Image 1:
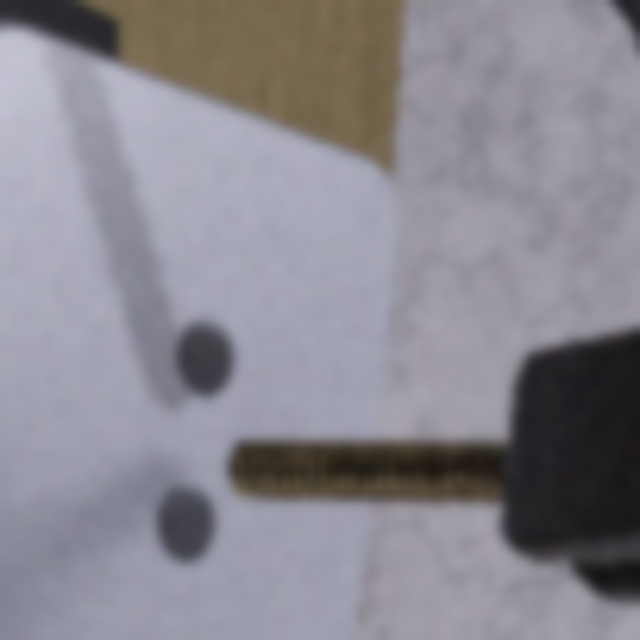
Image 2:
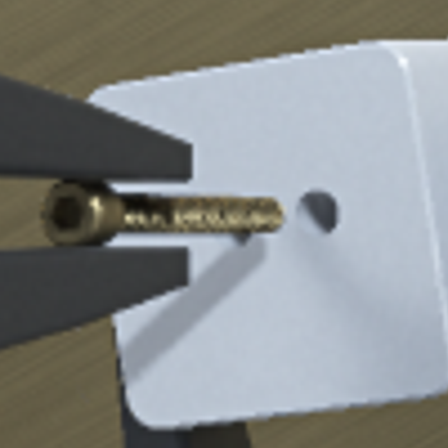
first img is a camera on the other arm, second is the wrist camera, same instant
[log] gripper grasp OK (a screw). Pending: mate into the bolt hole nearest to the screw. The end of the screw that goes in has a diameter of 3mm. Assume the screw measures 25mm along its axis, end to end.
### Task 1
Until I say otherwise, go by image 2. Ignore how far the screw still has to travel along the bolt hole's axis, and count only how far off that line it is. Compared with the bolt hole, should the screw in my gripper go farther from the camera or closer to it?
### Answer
It should go closer to the camera.
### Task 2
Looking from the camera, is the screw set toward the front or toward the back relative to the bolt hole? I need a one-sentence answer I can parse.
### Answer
It is set toward the back.
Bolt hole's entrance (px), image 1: (186, 522)
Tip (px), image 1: (244, 468)
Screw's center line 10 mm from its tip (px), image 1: (430, 471)
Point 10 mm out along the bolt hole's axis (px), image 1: (356, 522)
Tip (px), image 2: (269, 215)
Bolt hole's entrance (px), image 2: (317, 213)
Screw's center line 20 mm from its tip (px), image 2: (111, 214)
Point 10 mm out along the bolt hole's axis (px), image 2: (248, 226)
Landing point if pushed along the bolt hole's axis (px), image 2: (287, 211)
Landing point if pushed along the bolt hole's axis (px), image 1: (200, 469)
